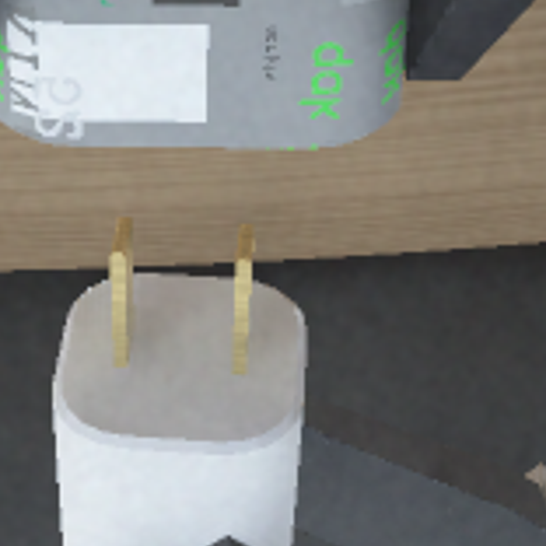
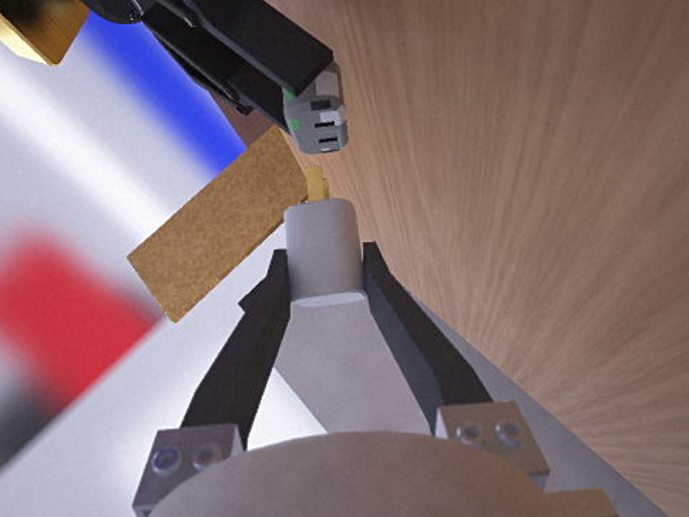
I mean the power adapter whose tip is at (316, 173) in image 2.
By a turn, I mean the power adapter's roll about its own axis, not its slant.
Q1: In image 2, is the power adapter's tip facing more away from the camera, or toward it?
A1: Away
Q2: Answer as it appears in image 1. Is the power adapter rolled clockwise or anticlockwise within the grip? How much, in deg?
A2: 9.8 degrees clockwise
